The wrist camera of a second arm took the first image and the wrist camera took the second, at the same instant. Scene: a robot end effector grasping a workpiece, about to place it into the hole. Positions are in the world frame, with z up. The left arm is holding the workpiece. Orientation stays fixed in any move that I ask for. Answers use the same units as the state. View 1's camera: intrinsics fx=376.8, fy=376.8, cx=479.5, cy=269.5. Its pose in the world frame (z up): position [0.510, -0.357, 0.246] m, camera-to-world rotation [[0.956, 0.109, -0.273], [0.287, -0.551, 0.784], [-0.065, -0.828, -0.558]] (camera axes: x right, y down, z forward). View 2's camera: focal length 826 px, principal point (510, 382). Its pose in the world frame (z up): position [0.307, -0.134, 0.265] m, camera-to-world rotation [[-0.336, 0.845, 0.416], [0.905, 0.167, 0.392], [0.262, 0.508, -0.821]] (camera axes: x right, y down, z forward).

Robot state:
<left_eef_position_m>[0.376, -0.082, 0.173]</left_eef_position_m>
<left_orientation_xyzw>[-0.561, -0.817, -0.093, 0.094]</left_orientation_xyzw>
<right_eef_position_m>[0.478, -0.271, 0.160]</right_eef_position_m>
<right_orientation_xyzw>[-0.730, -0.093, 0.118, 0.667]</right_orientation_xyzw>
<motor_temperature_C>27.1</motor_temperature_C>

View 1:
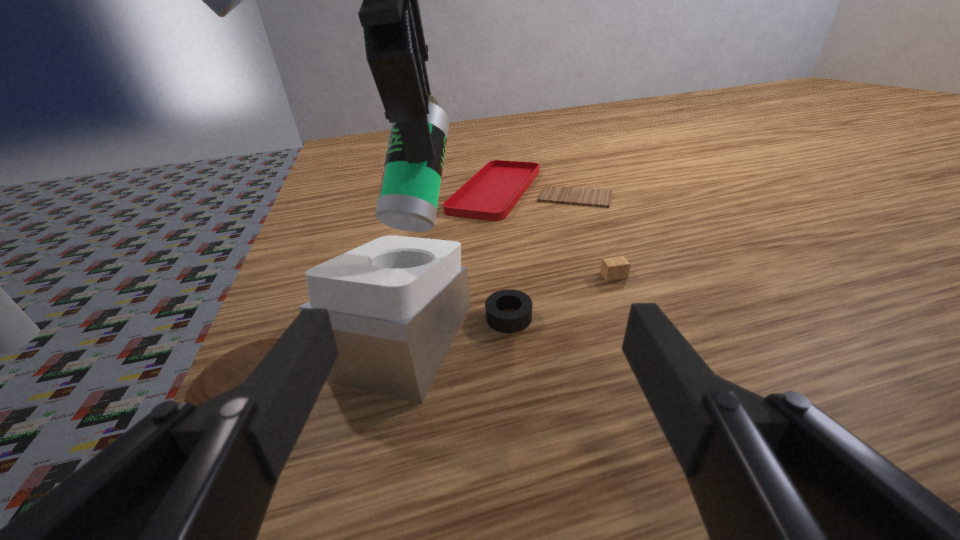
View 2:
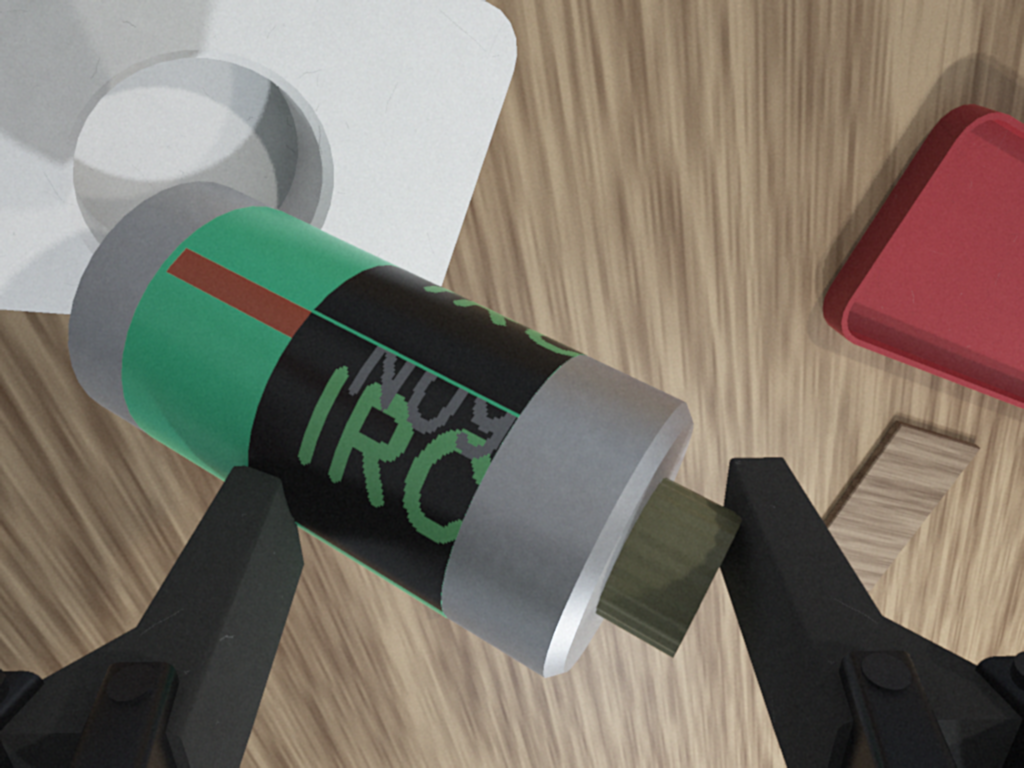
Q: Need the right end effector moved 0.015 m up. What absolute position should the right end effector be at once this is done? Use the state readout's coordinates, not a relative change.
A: [0.478, -0.271, 0.175]
